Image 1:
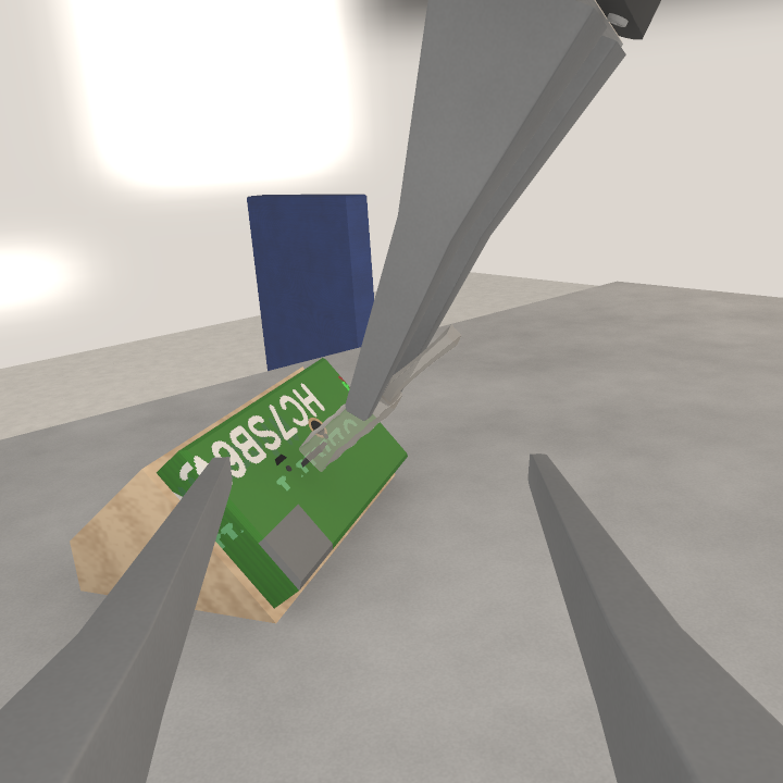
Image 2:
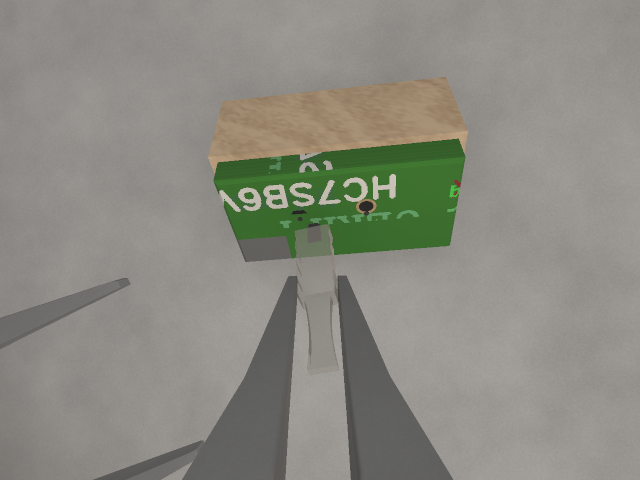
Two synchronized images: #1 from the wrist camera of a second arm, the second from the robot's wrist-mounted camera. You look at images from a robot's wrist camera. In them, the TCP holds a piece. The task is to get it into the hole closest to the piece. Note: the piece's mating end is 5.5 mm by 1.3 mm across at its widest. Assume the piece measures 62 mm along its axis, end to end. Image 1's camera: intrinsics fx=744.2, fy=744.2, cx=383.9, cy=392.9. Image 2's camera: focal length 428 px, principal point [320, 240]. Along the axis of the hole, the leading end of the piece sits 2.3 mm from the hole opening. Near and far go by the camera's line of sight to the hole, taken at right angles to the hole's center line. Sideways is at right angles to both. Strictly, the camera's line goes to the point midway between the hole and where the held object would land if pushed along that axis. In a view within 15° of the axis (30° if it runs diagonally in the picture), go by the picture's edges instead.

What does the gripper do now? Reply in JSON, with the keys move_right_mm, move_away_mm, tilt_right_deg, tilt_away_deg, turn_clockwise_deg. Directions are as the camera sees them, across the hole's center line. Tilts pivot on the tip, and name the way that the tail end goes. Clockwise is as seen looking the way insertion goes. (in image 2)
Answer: {"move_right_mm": -5.8, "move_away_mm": -4.6, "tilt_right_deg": -3, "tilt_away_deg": 0, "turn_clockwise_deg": 7}
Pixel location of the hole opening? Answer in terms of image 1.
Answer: [280, 459]
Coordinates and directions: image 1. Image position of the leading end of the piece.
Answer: [304, 462]
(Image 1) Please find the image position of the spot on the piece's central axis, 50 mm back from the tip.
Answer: [421, 362]
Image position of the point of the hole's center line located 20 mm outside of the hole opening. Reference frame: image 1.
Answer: [322, 421]
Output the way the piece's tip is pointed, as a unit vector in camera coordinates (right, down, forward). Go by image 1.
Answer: [-0.69, 0.59, 0.41]
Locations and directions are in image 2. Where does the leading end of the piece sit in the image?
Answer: [313, 224]
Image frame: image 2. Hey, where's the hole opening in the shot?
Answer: [298, 212]
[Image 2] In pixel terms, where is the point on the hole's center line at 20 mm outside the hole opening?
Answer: [297, 250]
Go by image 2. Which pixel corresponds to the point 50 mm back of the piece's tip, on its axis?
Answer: [320, 335]
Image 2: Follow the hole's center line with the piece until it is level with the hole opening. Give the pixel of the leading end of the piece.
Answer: [313, 220]
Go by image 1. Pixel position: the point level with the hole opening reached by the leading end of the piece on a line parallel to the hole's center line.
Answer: [299, 466]
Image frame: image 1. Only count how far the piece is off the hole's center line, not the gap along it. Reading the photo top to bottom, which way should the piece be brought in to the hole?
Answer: Toward the top
